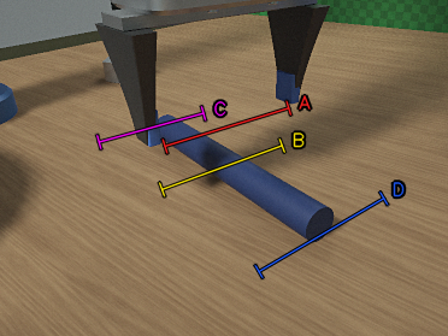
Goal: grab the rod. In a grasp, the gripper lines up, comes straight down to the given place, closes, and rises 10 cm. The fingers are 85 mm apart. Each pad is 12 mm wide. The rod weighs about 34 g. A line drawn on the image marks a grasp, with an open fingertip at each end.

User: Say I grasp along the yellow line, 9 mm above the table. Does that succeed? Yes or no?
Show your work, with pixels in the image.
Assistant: Open fingertips: (162, 189) and (282, 145)
Way in: clear.
The fingers overlap it by 9 mm from their tips.
Width at the pads: 17 mm
Once gripped, the pads press on it about 5° from head-on.
Weight: about 34 g
Center of mass: (226, 165), 2 mm horizontally from the middle of where it's gripped
The pads can hold that.
Answer: Yes
